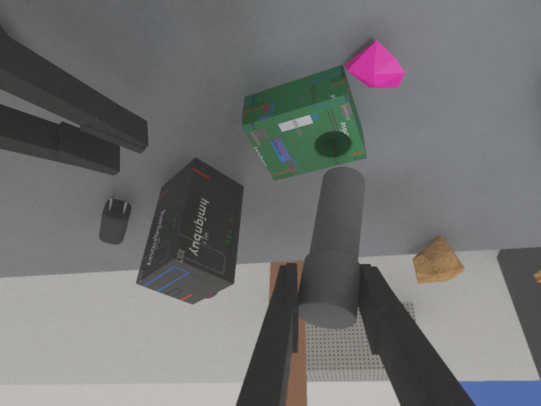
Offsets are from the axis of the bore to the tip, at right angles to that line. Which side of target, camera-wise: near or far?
Near.
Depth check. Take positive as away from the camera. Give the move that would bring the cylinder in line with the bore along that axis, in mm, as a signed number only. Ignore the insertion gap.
+15
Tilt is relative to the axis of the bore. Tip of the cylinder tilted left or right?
Right
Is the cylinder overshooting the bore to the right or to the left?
right
